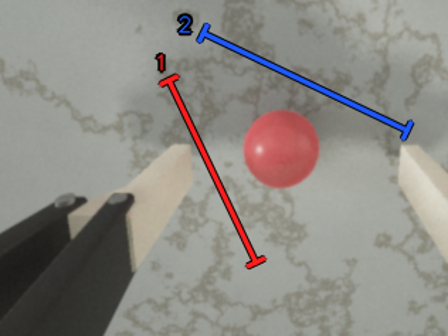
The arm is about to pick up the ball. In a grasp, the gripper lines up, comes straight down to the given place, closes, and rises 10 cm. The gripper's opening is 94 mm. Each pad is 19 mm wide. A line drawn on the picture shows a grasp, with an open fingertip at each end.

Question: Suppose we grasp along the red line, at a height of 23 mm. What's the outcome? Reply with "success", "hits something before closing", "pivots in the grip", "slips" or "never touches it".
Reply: never touches it
